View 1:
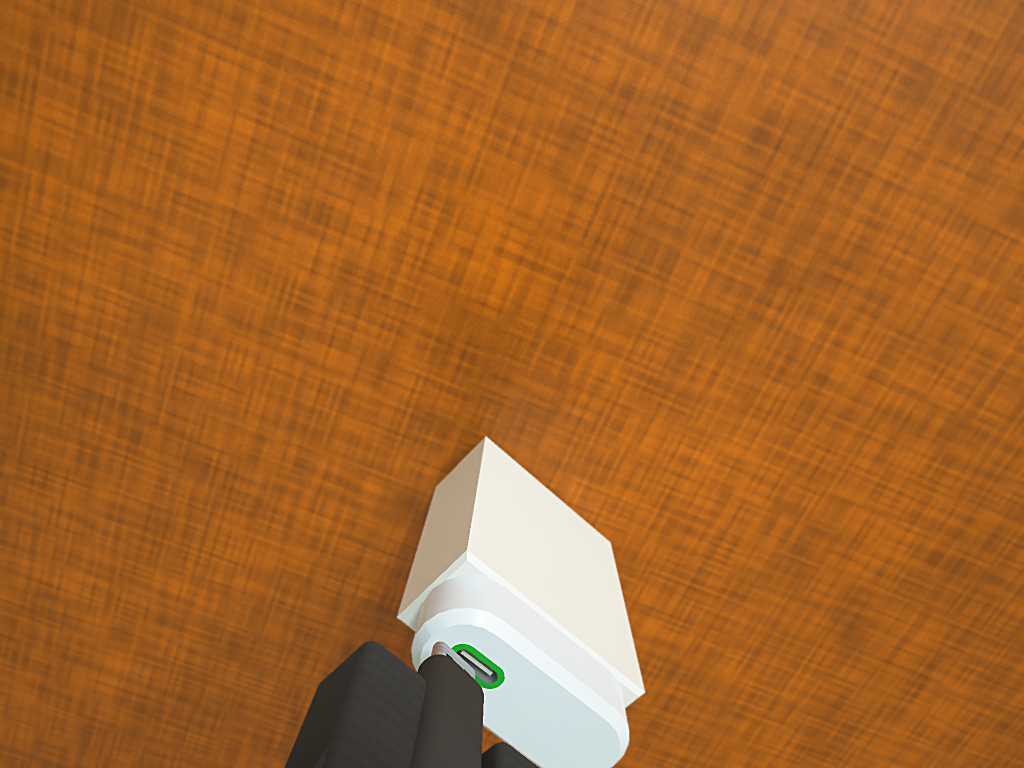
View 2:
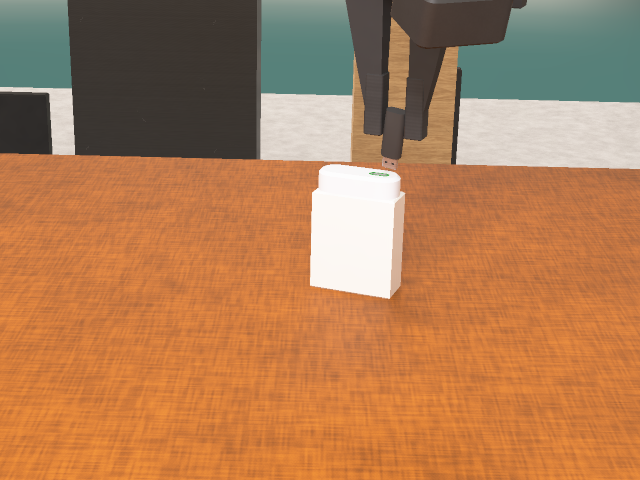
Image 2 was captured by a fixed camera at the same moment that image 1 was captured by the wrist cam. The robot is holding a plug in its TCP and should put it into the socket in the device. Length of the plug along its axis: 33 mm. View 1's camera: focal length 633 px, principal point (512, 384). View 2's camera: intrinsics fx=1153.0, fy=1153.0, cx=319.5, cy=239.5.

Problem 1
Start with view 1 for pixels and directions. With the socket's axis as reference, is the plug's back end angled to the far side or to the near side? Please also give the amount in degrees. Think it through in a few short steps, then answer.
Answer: If it were straight, the plug would be seen about 42° from end-on
It's seen about 27° from end-on
Its back end leans 42 - 27 = 15° to the near side, so its tip points to the far side
Answer: 15° to the near side
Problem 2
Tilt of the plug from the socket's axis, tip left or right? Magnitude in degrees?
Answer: 1° left
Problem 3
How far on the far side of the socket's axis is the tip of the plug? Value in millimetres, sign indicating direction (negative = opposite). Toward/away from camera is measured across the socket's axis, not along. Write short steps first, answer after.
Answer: View 1: tip at (454, 660), socket at (476, 666)
View 2: tip at (389, 167), socket at (379, 174)
Let g be the gap along the axis, d the offset away from view 1's camera, and s the offset to the right in view 1
s ≈ -3.7 mm
In view 1 it looks -0.5 mm out along the axis: 0.67 g + 0.74 d + 0.02 s = -0.5
In view 2 it looks 3.8 mm out along the axis: 0.96 g + 0.27 d - 0.09 s = 3.8
Solving: g = 5.1 mm, d = -5.2 mm
Answer: -5.2
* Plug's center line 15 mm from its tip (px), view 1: (446, 716)
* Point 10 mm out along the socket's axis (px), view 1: (471, 714)
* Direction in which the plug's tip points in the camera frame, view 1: [-0.02, -0.06, 1.00]
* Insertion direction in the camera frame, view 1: [0.02, -0.30, 0.95]
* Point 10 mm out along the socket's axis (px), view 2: (380, 155)
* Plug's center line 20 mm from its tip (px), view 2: (393, 133)
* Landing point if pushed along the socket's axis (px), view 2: (389, 176)
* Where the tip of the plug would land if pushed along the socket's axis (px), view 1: (457, 638)
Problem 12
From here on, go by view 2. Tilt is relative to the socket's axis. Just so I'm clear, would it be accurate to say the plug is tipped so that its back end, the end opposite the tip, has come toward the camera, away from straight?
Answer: Yes
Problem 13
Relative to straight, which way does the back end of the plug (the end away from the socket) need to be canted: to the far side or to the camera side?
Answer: Far side
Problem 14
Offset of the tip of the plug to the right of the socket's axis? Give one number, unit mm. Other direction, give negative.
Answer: +5.1
